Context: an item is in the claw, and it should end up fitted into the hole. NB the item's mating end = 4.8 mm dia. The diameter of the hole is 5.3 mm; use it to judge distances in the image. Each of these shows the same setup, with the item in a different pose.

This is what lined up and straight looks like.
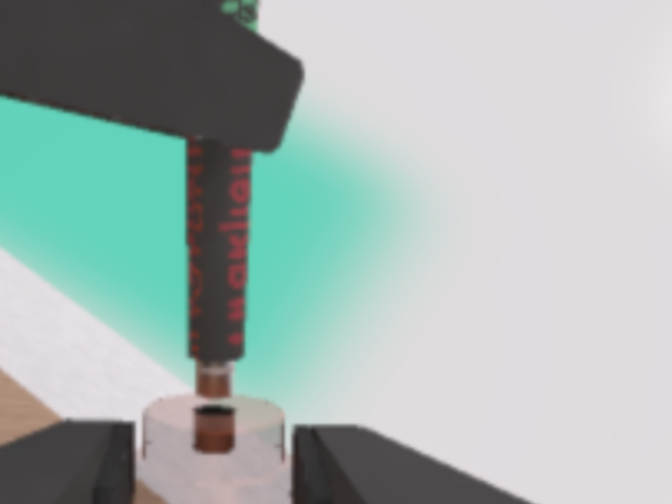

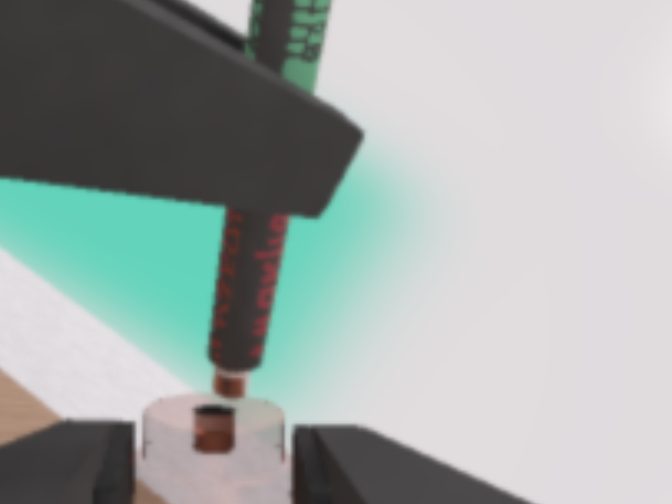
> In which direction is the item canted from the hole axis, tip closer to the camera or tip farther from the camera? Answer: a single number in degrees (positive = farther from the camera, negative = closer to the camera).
+18

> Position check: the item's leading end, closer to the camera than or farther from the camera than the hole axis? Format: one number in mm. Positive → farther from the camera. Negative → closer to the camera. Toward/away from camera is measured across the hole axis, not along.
+5.4

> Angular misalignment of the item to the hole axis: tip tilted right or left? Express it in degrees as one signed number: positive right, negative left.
-6
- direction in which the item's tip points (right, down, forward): [-0.11, 0.87, 0.49]

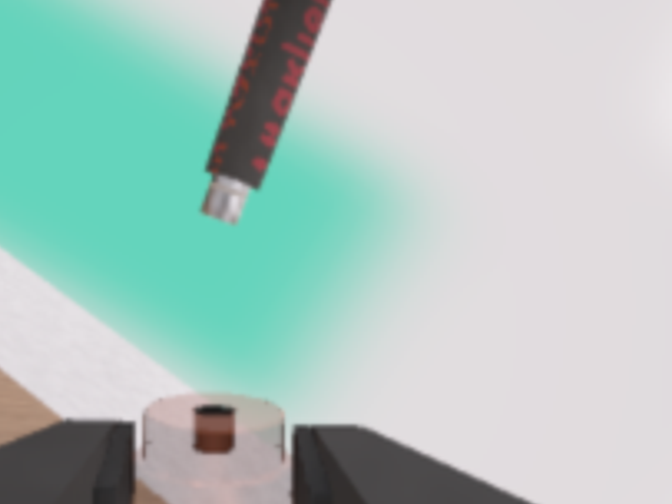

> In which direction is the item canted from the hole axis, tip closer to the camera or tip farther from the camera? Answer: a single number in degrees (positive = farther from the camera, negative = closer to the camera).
-8

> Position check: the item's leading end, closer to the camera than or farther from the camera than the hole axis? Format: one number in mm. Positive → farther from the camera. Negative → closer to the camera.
-0.2

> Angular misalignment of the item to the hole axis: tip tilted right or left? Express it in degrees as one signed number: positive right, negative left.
-19
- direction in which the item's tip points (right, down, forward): [-0.34, 0.94, 0.06]

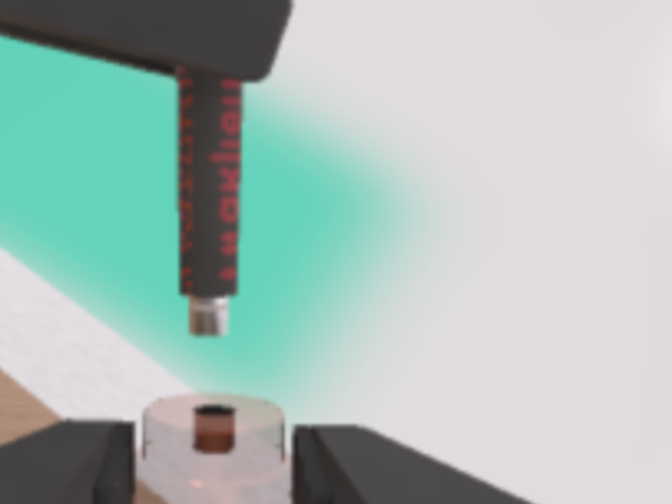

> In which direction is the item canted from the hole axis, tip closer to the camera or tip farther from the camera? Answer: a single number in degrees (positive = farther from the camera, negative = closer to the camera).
-2

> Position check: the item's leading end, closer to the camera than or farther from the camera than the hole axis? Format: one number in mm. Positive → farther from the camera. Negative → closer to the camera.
-0.5

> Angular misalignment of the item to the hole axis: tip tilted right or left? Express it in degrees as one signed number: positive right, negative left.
+1
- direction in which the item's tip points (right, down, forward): [0.00, 0.99, 0.15]

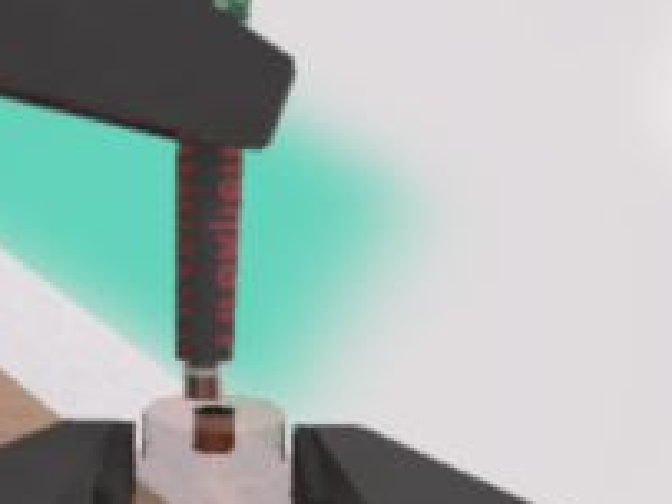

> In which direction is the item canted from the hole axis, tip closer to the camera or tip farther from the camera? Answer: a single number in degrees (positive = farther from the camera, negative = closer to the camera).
-2

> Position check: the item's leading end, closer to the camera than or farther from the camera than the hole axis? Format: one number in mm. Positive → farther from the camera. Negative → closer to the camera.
-2.2

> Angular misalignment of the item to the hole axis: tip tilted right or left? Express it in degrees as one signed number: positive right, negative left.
-1
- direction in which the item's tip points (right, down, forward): [-0.02, 0.99, 0.16]

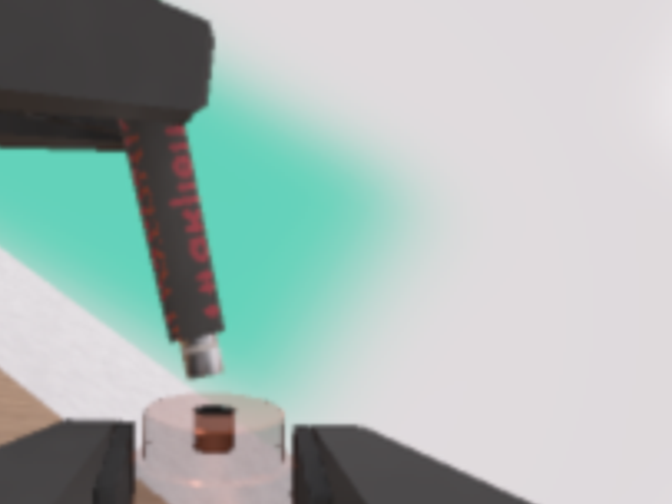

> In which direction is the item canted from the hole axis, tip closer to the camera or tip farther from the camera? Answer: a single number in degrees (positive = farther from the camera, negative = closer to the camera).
-10

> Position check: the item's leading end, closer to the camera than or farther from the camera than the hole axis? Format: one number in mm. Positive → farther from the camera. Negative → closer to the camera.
0.0

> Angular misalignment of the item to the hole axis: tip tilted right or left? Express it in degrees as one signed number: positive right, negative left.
+13
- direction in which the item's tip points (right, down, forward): [0.21, 0.98, 0.01]

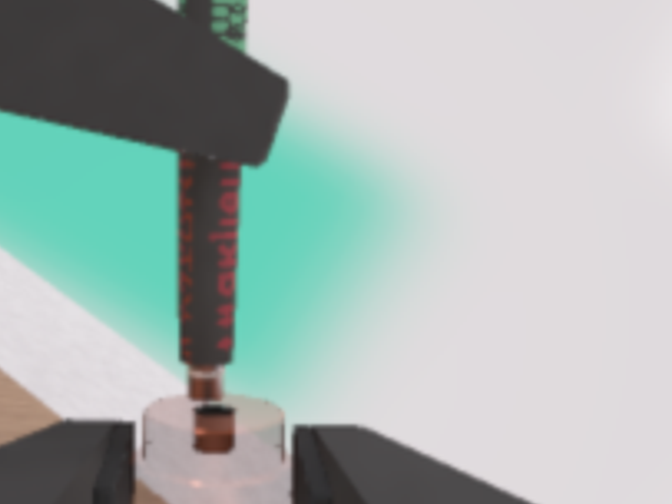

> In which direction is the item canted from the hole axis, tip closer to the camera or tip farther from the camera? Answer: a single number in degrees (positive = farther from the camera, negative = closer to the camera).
0

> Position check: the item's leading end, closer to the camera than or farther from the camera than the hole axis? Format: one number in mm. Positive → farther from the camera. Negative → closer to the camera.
+5.6

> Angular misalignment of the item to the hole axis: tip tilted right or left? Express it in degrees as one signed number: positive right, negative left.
0
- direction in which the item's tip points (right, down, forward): [-0.01, 0.98, 0.19]

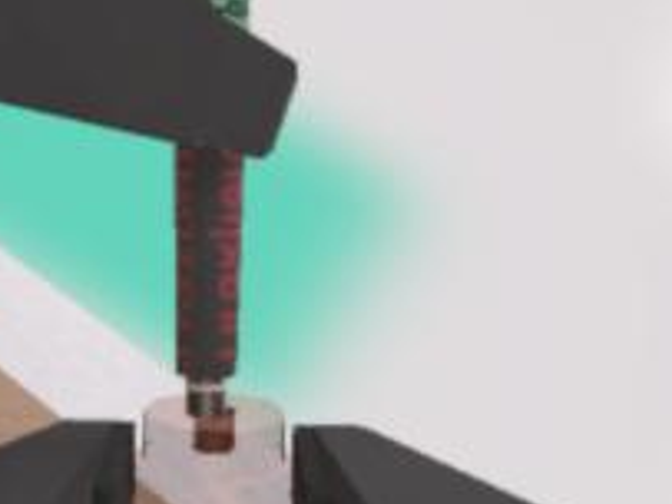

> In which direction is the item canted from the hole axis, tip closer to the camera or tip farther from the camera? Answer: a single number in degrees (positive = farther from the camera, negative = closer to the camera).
-3

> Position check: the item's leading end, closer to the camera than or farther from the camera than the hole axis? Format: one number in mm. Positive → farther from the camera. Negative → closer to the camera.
-9.0

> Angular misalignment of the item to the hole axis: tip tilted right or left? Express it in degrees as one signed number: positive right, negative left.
0
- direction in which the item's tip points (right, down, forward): [-0.01, 0.99, 0.15]
